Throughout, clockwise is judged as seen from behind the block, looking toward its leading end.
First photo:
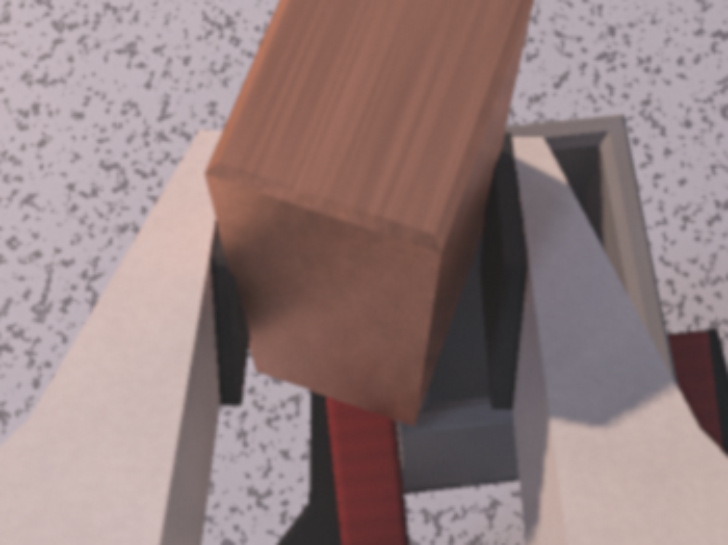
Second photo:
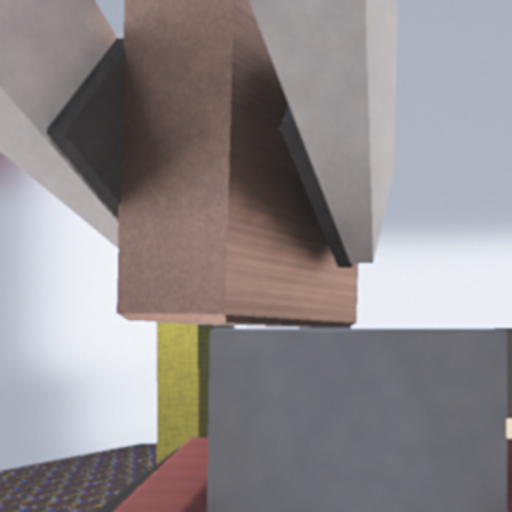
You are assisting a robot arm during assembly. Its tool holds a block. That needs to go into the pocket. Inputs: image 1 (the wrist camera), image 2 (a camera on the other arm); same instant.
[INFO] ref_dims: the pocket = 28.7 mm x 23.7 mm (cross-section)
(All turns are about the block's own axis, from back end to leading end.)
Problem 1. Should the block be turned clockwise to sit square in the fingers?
No
